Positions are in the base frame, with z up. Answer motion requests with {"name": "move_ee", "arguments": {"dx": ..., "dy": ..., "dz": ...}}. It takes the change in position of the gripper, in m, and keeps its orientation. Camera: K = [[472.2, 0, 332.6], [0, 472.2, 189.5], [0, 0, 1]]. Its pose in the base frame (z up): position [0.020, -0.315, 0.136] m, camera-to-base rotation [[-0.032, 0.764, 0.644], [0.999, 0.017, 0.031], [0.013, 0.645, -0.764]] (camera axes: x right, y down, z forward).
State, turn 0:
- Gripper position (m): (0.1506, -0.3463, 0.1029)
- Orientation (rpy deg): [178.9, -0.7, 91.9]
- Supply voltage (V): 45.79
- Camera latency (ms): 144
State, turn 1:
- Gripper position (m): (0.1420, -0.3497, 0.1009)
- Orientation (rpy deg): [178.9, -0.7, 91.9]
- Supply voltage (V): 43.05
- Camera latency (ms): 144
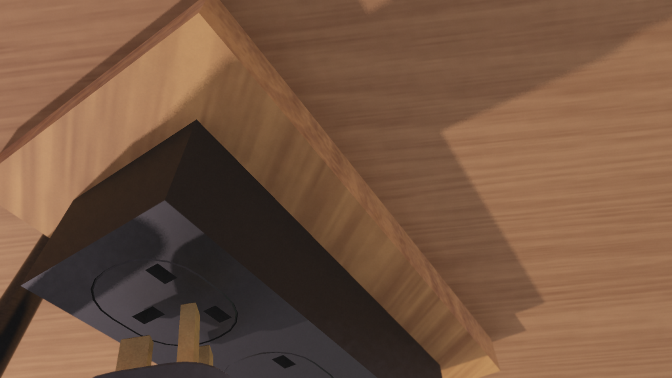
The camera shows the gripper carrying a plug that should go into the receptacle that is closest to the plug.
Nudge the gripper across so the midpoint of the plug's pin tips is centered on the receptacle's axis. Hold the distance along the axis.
{"name": "move_ee", "arguments": {"dx": -0.0073, "dy": 0.0008, "dz": 0.0000}}
